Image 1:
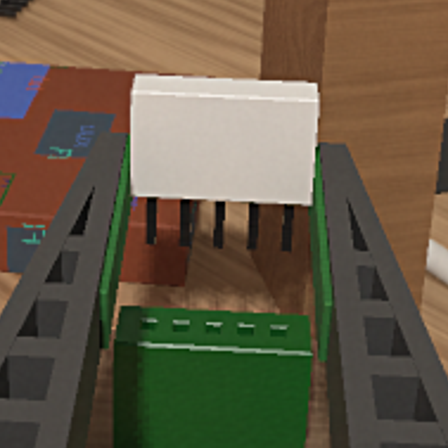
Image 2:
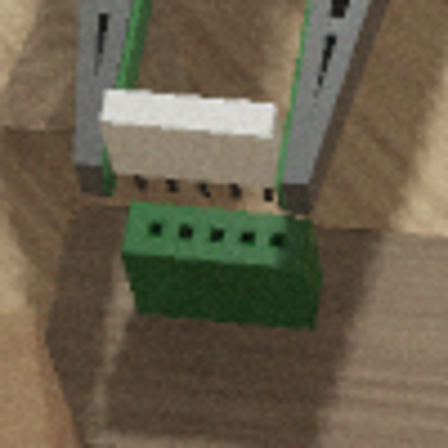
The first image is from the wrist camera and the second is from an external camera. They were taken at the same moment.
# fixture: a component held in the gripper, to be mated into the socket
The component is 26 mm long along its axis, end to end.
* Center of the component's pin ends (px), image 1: (218, 245)
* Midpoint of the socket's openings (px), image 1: (213, 327)
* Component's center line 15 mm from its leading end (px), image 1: (222, 157)
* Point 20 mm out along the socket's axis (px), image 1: (218, 216)
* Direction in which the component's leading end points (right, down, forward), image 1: [-0.03, 0.93, 0.37]
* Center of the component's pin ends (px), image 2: (206, 191)
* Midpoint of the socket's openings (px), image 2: (216, 235)
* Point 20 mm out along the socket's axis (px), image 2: (203, 178)
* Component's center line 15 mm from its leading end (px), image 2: (195, 148)
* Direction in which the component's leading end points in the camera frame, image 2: [0.01, 0.44, 0.90]
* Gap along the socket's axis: 1.51 cm
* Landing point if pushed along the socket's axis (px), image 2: (215, 233)
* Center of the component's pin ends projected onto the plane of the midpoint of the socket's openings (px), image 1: (214, 328)
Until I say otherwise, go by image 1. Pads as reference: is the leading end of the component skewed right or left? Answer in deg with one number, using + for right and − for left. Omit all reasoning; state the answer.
0
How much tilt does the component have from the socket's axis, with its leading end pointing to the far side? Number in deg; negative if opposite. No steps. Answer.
0
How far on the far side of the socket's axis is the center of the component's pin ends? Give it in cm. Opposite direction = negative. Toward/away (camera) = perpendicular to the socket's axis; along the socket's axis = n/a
-0.02
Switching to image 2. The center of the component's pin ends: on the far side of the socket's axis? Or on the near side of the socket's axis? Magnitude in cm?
Far side, 0.02 cm
